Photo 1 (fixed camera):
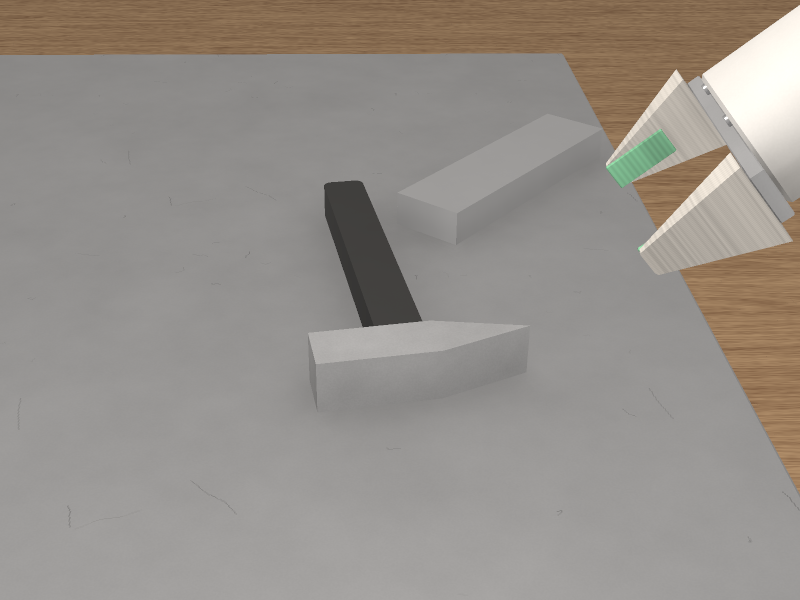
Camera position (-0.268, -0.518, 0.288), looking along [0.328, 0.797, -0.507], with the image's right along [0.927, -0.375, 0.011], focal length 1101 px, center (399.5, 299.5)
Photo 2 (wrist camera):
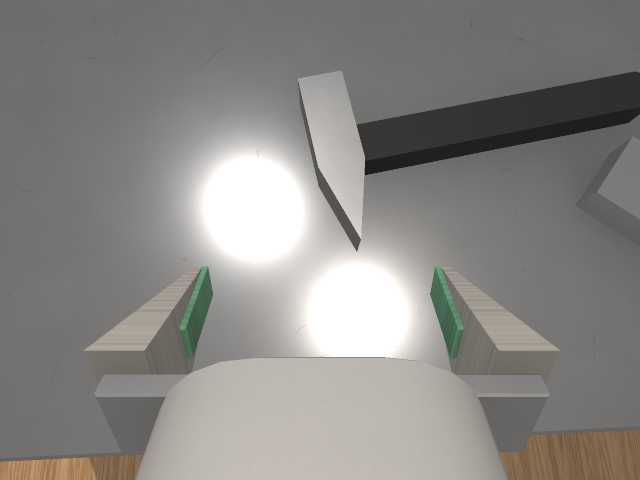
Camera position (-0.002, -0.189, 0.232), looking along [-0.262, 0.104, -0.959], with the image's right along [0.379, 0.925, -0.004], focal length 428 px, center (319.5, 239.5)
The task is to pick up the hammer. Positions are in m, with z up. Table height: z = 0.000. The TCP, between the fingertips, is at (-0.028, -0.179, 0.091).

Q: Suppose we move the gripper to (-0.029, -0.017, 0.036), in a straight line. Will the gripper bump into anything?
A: No

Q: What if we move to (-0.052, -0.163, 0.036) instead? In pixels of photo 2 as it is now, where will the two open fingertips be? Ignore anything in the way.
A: (255, 243) and (410, 243)

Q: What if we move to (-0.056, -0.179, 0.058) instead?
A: (209, 234) and (383, 234)

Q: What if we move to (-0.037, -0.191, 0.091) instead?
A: (167, 267) and (386, 267)

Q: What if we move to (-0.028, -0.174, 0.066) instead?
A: (238, 286) and (427, 286)
